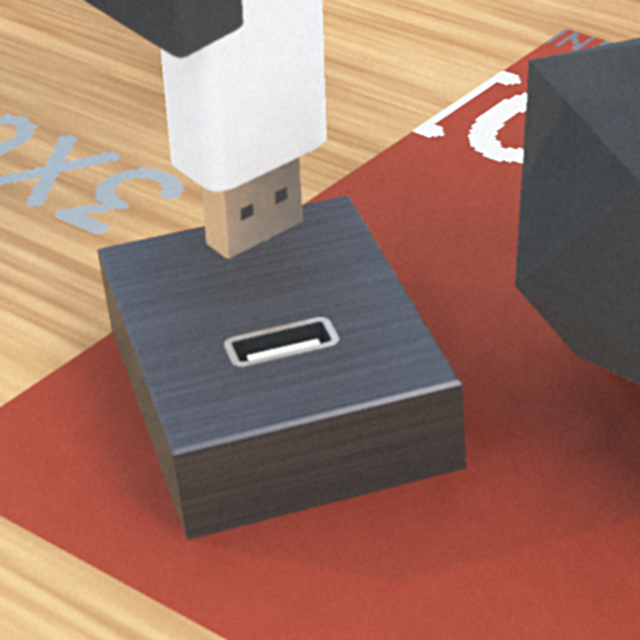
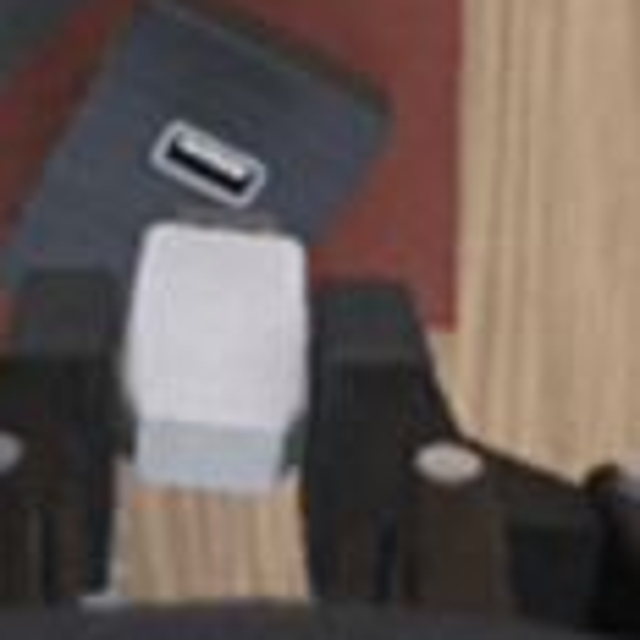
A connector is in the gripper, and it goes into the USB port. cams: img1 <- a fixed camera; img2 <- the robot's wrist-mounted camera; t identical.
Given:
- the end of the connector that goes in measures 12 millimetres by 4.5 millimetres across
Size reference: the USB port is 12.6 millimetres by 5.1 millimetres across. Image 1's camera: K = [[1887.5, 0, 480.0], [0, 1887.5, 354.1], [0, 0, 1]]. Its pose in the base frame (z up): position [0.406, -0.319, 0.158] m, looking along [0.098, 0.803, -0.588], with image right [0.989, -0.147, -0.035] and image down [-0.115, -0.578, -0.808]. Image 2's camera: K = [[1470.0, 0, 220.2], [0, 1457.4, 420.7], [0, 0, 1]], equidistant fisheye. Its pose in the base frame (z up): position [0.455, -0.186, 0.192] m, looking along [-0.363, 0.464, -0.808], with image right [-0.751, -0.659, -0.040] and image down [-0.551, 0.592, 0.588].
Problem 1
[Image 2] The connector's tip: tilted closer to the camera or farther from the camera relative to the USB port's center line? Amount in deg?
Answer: 5° farther
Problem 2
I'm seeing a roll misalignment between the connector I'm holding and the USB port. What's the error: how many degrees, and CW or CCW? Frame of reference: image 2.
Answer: 23° CCW
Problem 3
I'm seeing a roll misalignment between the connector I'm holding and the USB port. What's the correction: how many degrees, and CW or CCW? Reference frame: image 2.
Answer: 23° CW
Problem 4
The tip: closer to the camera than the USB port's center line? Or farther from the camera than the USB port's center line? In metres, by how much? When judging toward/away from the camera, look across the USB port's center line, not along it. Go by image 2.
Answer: 0.001 m closer
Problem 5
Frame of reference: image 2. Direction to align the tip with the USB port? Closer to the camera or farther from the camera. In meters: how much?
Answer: 0.001 m farther
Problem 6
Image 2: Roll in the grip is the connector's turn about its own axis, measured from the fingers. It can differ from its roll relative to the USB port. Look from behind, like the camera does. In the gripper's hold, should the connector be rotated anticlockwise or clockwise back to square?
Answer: It should be rotated anticlockwise by 5 degrees.
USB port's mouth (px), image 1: (281, 341)
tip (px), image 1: (255, 233)
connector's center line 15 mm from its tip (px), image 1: (248, 131)
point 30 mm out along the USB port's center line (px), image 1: (257, 142)
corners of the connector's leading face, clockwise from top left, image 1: (205, 244), (281, 207), (303, 222), (227, 260)
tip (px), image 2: (224, 226)
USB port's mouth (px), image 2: (209, 165)
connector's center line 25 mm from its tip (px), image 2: (217, 317)
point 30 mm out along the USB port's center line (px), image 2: (197, 277)
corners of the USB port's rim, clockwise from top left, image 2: (177, 128), (259, 172), (240, 200), (159, 158)
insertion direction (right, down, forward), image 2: [0.04, -0.59, 0.81]
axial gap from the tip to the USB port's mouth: 0.018 m
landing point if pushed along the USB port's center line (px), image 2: (229, 162)
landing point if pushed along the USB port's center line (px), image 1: (269, 352)
